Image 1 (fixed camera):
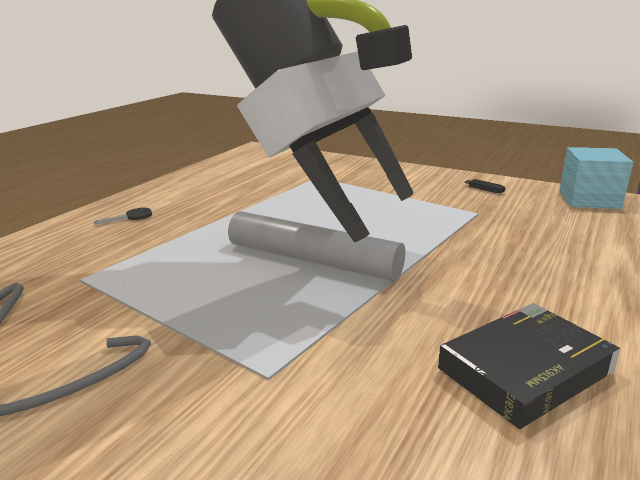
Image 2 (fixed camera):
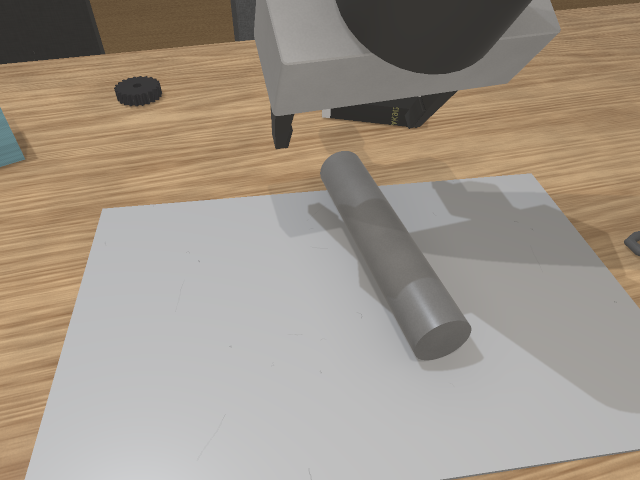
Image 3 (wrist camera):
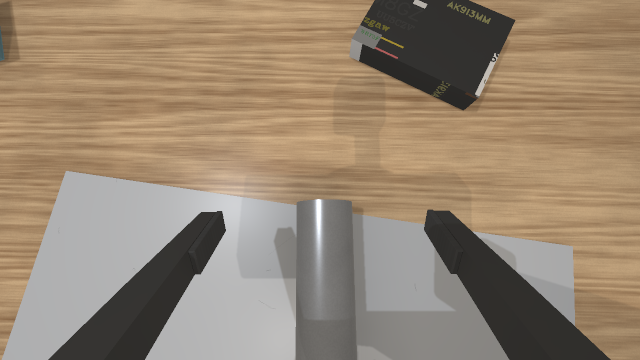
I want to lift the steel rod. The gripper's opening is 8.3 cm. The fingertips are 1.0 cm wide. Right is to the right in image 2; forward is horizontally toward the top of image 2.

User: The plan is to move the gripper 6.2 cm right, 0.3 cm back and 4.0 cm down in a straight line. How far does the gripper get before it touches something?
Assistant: About 4.2 cm
